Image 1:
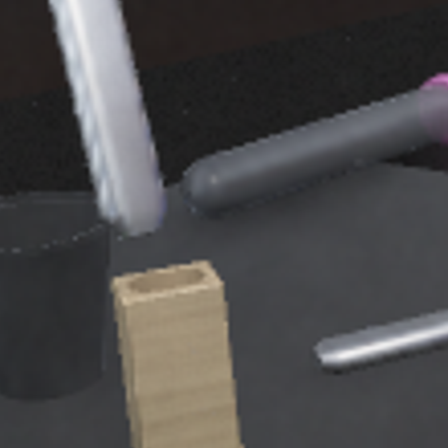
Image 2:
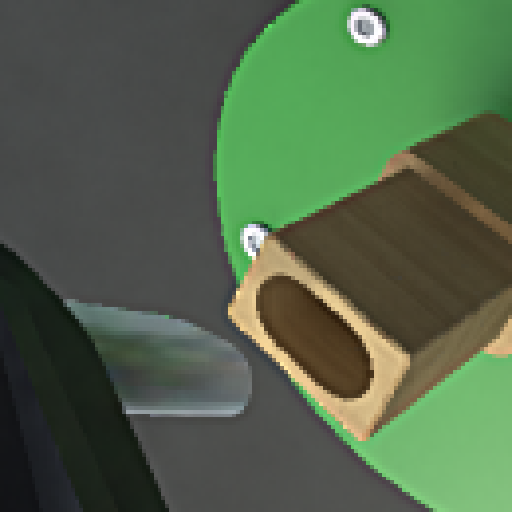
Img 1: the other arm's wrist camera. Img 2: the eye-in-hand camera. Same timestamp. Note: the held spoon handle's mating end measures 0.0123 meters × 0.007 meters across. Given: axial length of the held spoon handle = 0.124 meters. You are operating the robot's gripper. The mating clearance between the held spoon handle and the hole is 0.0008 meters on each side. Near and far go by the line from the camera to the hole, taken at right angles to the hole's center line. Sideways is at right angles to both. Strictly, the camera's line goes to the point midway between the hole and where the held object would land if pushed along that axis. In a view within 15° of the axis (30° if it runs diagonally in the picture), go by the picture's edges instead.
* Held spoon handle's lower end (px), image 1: (140, 234)
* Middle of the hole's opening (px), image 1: (166, 280)
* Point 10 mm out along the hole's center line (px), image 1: (160, 226)
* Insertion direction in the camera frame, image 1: [0.09, 0.95, 0.30]
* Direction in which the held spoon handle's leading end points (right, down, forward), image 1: [0.24, 0.97, -0.06]
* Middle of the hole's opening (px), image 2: (312, 335)
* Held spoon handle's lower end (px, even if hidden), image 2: (210, 366)
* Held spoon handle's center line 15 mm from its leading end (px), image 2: (149, 360)
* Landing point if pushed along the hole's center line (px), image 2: (262, 335)
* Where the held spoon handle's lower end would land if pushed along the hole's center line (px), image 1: (147, 293)

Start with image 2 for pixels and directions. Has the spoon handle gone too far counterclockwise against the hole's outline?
Yes

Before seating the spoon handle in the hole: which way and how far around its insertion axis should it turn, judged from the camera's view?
clockwise 23°

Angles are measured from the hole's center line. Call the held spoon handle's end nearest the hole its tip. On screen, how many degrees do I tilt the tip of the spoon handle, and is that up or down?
11°, up

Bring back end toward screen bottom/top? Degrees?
Toward screen bottom, 11°

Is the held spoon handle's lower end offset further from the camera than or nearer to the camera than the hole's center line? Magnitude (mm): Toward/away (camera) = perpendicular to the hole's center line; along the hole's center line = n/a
Further, 5.9 mm

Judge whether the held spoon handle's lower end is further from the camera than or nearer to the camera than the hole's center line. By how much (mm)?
Further, 5.9 mm

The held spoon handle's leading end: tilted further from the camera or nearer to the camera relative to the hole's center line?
Further

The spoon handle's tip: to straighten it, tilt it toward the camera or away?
Toward, by 20°.

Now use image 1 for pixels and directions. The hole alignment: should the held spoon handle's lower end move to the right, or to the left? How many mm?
Right, 3.5 mm

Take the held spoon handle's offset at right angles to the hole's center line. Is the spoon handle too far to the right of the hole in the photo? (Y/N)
N
